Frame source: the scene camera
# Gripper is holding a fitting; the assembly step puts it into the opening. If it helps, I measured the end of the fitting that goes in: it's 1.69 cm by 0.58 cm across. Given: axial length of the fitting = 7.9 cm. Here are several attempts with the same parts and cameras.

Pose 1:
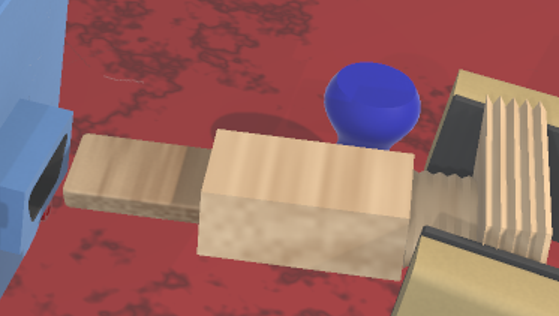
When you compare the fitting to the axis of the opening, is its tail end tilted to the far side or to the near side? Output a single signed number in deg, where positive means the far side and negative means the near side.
2

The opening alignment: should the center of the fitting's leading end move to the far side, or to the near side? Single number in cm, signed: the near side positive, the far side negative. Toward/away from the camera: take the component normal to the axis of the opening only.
0.54

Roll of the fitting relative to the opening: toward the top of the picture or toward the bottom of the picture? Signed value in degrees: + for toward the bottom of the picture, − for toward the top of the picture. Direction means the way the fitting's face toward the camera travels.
0

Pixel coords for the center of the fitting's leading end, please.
(73, 173)

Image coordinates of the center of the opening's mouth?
(47, 181)

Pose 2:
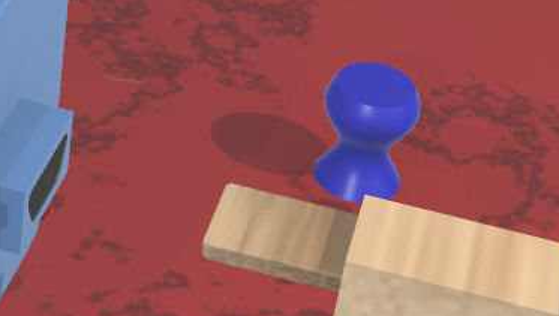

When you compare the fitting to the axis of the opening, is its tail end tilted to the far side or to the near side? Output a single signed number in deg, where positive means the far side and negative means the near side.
0

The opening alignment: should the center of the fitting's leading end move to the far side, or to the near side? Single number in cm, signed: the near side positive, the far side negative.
-0.01

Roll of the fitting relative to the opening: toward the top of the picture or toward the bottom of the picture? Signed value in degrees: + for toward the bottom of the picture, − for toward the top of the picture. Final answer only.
0

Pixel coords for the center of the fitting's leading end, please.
(213, 224)

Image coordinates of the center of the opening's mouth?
(47, 181)

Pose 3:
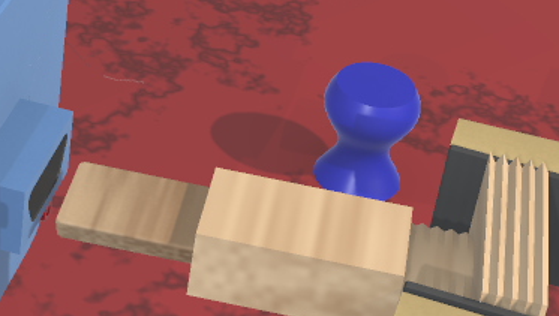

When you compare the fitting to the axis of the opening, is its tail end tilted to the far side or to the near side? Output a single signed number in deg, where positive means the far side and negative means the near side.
3

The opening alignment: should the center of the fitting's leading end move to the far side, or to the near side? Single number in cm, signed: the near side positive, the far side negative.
0.26

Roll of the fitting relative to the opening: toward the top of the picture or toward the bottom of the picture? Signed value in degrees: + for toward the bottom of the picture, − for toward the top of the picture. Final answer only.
0

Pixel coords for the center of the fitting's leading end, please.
(67, 202)

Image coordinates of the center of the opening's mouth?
(47, 181)

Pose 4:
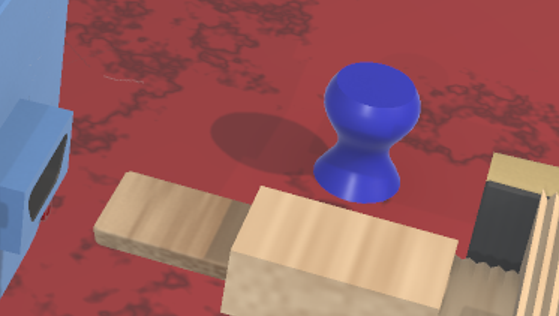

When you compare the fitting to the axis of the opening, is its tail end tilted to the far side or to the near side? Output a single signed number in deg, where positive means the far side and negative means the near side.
-2

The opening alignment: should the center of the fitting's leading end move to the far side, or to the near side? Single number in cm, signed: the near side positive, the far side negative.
0.15

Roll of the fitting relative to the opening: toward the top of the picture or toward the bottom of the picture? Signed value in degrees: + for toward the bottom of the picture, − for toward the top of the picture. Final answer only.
0

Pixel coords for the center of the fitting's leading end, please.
(109, 210)

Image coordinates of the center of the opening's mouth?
(47, 181)

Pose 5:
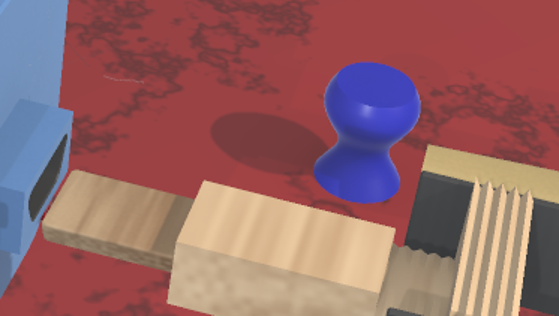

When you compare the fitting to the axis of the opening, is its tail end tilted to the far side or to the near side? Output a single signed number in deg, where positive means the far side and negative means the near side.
0

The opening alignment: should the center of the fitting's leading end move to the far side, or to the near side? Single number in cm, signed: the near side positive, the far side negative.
0.83

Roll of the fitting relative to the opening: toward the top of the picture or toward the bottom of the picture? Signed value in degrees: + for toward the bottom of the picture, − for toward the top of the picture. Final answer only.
-1

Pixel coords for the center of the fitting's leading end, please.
(56, 207)

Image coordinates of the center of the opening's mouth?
(47, 181)

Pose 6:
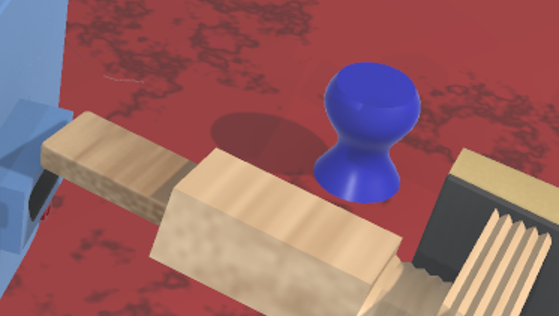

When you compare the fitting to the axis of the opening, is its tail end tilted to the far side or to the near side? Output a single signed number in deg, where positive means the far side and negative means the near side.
-4

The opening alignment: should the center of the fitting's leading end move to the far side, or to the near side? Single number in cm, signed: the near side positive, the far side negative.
-0.49

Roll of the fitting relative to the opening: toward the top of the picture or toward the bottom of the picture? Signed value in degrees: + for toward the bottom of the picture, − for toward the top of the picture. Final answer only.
-11

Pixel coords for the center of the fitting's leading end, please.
(60, 140)

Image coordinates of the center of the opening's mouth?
(47, 181)

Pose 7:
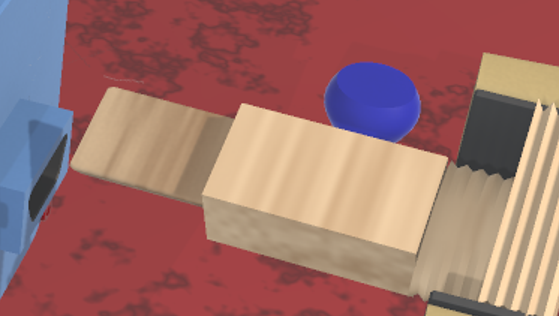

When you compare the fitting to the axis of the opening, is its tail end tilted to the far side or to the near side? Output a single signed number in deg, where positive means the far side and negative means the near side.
-7

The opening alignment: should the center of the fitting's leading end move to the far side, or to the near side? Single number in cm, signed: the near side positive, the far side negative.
-0.76

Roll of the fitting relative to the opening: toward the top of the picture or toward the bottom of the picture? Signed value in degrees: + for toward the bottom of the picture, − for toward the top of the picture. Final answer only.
21

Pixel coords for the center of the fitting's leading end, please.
(91, 134)

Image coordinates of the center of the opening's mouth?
(47, 181)

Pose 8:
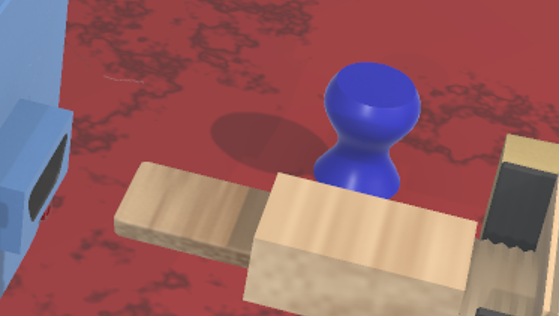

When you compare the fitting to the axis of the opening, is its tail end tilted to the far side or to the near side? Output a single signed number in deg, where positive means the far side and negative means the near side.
0

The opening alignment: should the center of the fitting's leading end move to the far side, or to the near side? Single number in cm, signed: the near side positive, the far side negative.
0.00

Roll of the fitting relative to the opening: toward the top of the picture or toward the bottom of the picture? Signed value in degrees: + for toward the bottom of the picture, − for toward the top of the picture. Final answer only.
0

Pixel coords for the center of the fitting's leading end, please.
(126, 201)

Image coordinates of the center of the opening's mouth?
(47, 181)
